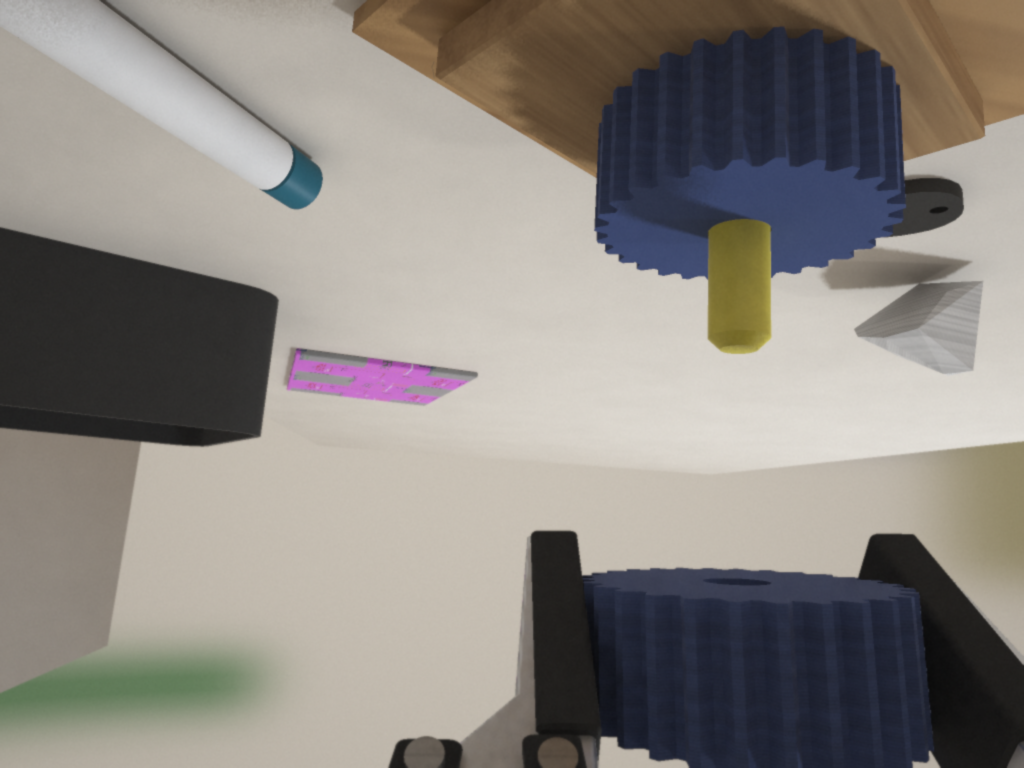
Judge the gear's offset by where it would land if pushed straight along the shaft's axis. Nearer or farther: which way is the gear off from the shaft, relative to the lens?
Farther
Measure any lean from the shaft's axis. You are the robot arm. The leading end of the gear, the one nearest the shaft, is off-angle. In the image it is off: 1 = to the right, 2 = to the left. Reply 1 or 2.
2
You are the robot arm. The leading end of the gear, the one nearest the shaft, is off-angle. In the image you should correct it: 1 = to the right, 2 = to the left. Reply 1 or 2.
1
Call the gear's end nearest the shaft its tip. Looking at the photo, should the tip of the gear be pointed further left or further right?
It should be pointed further right.
